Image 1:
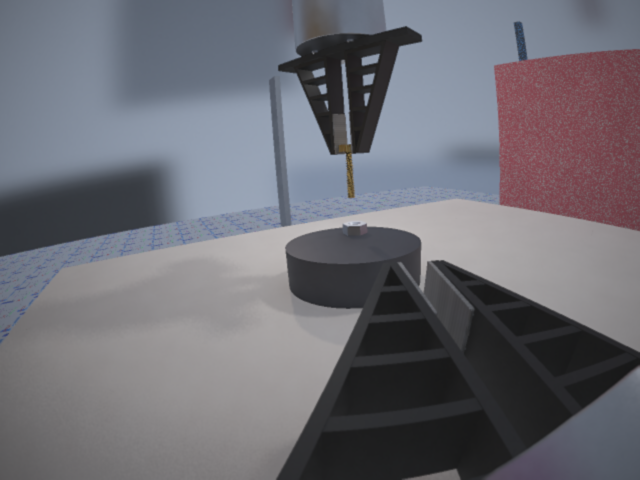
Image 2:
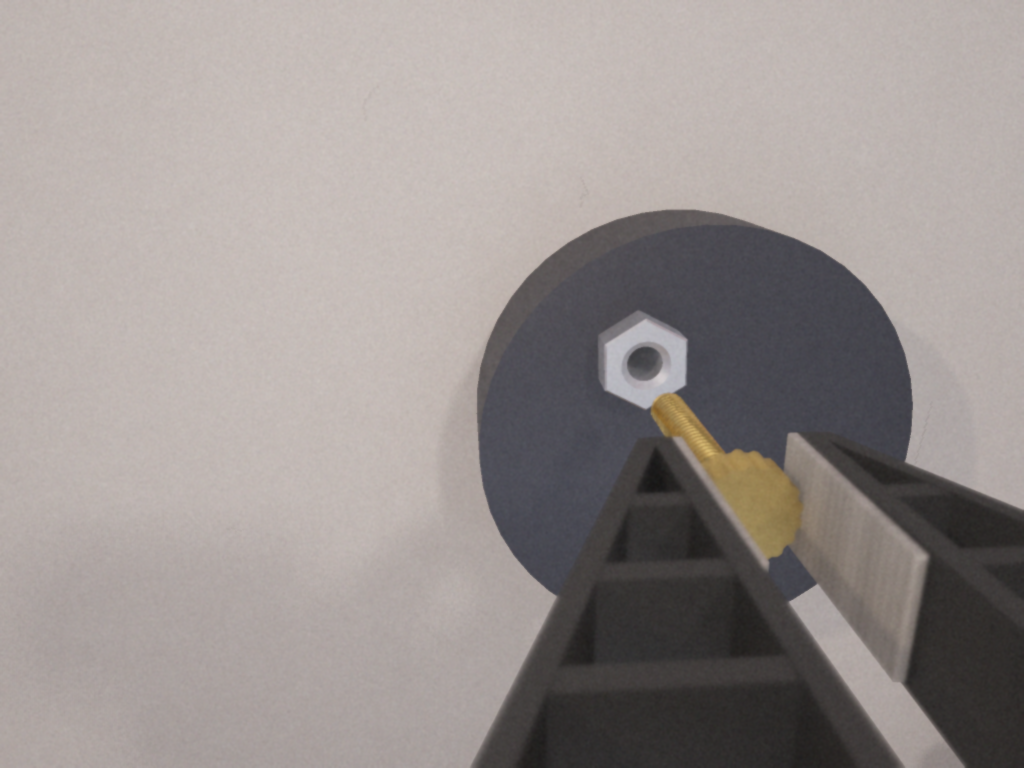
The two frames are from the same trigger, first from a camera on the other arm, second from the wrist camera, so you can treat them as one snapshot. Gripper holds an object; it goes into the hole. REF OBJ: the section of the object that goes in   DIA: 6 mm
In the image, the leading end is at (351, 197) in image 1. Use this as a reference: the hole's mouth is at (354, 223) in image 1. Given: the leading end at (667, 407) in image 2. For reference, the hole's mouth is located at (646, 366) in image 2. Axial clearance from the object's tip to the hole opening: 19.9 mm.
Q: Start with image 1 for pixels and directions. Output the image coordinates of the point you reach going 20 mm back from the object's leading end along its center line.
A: (349, 171)
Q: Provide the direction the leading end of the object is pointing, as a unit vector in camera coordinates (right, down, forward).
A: [0.07, 0.97, 0.25]
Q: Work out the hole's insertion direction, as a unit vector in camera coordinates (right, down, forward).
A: [0.07, 0.97, 0.25]
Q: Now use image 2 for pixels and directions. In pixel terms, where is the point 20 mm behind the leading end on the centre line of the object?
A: (700, 453)
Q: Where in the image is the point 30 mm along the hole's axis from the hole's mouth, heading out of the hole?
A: (688, 421)
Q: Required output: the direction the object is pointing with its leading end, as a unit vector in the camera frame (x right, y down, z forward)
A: [-0.06, -0.32, 0.95]
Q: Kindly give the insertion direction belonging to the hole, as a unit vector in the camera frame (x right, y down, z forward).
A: [-0.06, -0.32, 0.95]
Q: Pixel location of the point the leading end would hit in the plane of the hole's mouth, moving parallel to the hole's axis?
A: (641, 372)
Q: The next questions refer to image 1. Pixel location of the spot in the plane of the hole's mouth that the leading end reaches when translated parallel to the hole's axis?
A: (352, 223)
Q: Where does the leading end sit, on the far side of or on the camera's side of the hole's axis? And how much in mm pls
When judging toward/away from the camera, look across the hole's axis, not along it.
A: 0.6 mm to the camera's side
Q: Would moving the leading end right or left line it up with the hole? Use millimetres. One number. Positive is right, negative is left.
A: 1.5
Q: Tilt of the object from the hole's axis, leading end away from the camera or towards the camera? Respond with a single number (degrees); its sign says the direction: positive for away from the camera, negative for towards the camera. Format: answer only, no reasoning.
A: 0
